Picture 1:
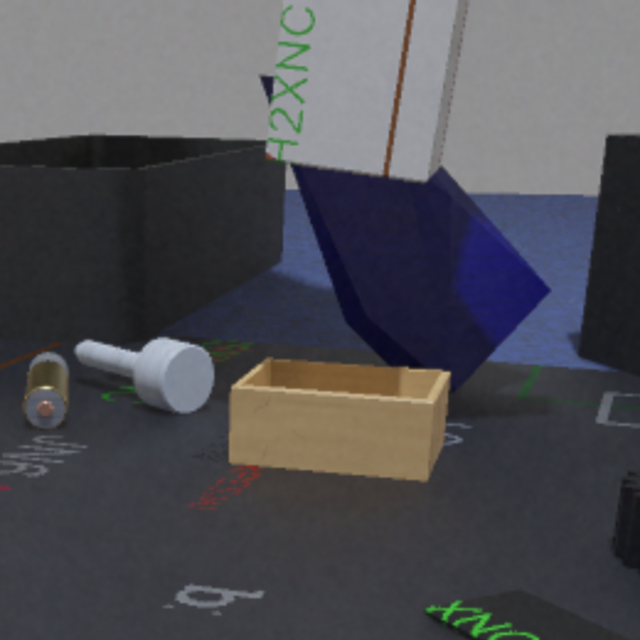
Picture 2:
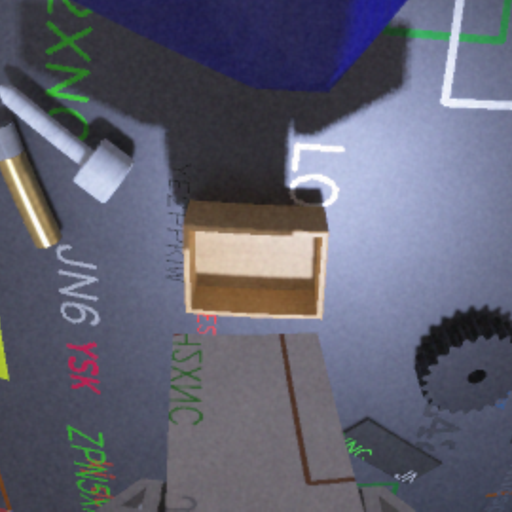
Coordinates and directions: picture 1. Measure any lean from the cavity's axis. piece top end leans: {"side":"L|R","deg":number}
{"side":"R","deg":4.9}

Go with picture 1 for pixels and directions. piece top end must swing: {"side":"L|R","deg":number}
{"side":"L","deg":4.9}

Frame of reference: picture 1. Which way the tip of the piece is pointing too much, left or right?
It points too much to the left.

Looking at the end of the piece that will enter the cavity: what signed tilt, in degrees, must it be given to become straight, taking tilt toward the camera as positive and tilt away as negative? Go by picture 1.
4.6°

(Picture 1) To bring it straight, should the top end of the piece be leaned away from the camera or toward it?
Lean it 4.6 degrees away from the camera.

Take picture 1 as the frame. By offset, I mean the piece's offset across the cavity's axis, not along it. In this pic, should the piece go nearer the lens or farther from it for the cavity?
Nearer
